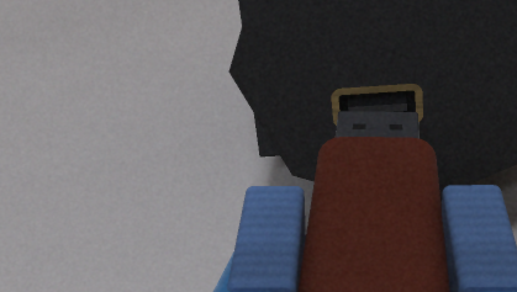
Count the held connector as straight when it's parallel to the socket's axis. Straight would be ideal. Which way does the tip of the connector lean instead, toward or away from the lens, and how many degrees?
Away from the lens, 2°
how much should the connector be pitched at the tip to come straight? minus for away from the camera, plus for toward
+2°
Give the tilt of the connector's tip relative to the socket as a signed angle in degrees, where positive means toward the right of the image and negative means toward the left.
+2°
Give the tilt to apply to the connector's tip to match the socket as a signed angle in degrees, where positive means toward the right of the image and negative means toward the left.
-2°
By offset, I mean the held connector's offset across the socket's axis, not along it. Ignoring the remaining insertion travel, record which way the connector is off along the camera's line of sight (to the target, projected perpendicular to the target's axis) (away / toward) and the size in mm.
Toward, 2.0 mm
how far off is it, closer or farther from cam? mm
closer, 2.0 mm
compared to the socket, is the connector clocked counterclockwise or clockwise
clockwise
